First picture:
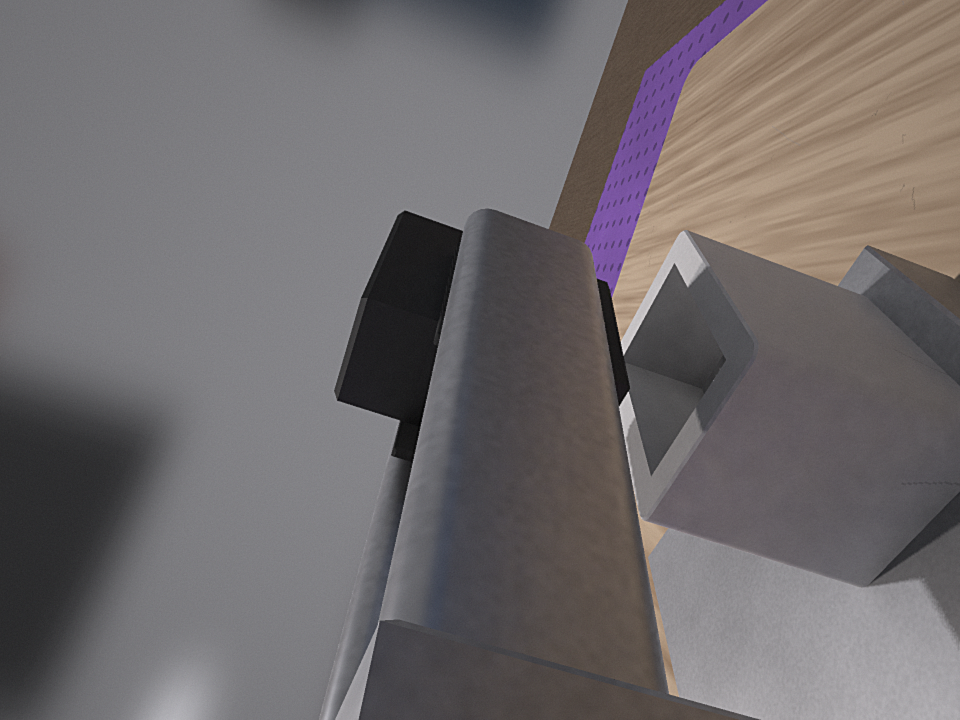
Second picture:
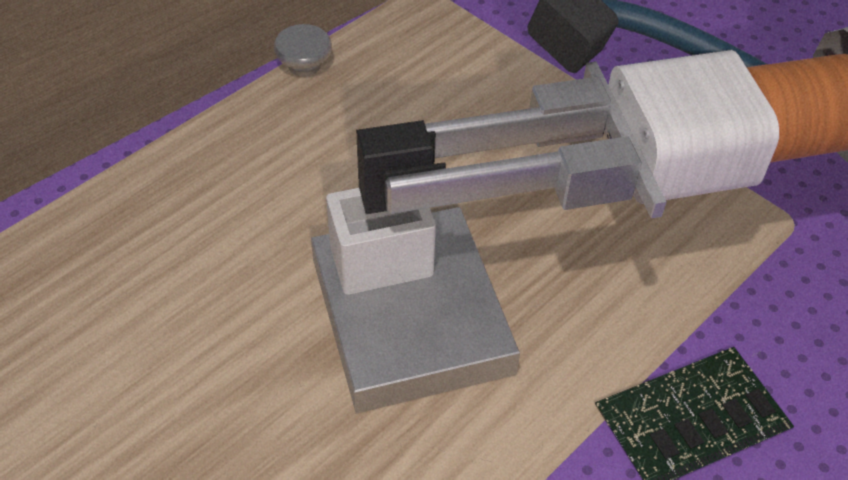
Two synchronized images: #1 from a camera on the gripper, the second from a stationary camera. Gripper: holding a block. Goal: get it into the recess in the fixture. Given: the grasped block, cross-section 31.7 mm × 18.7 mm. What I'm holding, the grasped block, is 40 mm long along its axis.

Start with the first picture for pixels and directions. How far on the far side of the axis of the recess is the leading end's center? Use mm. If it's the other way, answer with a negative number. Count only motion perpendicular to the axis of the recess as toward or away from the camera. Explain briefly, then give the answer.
The first picture: leading end at [596, 373], recess at [663, 360]
The second picture: leading end at [394, 196], recess at [380, 210]
Let g be the gap along the axis, d the offset away from the first picture's camera, and s the offset downward in the first picture
s ≈ 5.8 mm
In the first picture it looks 9.5 mm out along the axis: 0.93 g + 0.38 d - 0.01 s = 9.5
In the second picture it looks 6.8 mm across the axis (right is positive): -0.77 d + 0.64 s = 6.8
Solving: g = 11.9 mm, d = -4.0 mm
So: -4.0
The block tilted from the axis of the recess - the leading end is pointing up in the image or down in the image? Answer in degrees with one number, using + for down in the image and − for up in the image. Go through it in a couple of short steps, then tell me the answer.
Leading end at [596, 373]
30 mm back along its center line: [427, 316]
If it were straight, that would be at [427, 316]
The difference has a component of 0.0 px up in the image
At about 6.13 px/mm, that's 0.0 / 6.13 = 0.0 mm
Its tail end leans asin(0.0 / 30) = 0° that way
So: 0
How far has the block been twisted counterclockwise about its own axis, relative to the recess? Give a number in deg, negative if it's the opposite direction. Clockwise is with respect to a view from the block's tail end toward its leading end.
-3
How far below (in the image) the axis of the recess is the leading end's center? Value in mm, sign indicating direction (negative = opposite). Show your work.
Leading end at [596, 373], recess at [663, 360]
Gap along the axis ≈ 12.0 mm
Pushed straight in, it lands at [661, 395]
Its miss has a component of 33.5 px down in the image
Scale that way ≈ 5.78 px/mm
Offset = 33.5 / 5.78 = 5.8 mm
So: +5.8
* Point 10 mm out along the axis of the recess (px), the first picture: [611, 342]
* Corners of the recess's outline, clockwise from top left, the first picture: [674, 262], [726, 360], [651, 476], [620, 361]
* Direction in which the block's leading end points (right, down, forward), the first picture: [0.94, 0.31, 0.12]
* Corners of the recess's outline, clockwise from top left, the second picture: [339, 200], [409, 185], [422, 220], [350, 235]
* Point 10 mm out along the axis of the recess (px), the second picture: [380, 196]
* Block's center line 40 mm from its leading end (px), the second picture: [394, 137]
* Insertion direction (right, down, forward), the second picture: [-0.02, 0.63, 0.77]
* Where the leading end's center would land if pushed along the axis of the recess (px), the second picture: [394, 212]
